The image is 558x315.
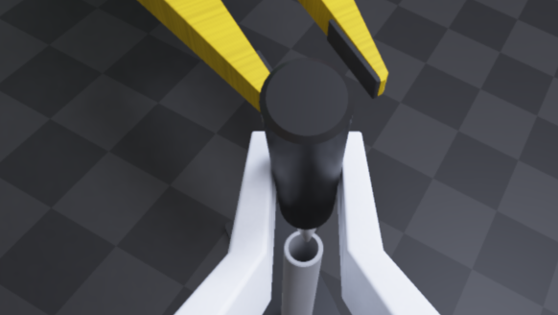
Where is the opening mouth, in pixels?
(303, 247)
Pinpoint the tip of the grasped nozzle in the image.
(306, 238)
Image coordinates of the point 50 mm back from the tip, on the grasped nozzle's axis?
(306, 206)
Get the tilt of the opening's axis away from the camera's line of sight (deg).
24 degrees
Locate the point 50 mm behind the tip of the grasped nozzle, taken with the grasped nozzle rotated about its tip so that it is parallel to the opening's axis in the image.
(315, 159)
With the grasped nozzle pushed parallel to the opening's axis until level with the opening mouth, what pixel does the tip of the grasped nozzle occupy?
(304, 258)
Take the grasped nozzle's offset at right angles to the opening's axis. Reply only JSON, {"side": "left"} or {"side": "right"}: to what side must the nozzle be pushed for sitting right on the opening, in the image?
{"side": "left"}
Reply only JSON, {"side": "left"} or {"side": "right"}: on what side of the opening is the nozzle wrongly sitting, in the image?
{"side": "right"}
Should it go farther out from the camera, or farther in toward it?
Farther out from the camera, 4.1 mm.
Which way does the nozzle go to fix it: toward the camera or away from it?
Away from the camera, 4.1 mm.
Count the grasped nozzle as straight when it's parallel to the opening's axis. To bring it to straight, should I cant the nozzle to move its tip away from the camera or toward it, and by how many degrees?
Tip toward the camera, 16°
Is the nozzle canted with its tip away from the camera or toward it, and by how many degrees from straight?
Tip away from the camera, 16°
